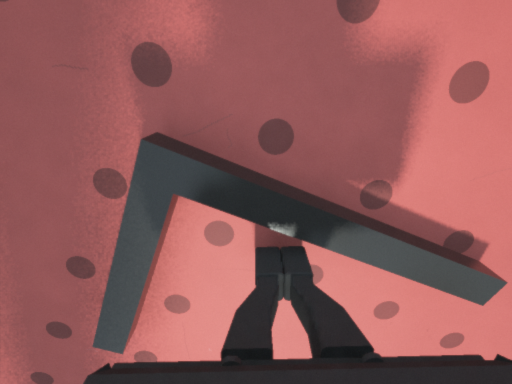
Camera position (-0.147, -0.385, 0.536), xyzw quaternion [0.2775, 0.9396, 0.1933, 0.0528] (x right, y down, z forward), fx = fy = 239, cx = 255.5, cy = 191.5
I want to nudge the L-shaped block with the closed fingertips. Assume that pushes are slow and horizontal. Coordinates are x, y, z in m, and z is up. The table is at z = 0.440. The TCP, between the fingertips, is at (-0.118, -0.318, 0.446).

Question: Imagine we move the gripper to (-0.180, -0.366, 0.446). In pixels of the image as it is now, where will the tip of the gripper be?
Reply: (364, 85)

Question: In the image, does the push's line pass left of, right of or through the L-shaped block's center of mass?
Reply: Right of it

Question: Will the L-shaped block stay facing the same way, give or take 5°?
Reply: No.
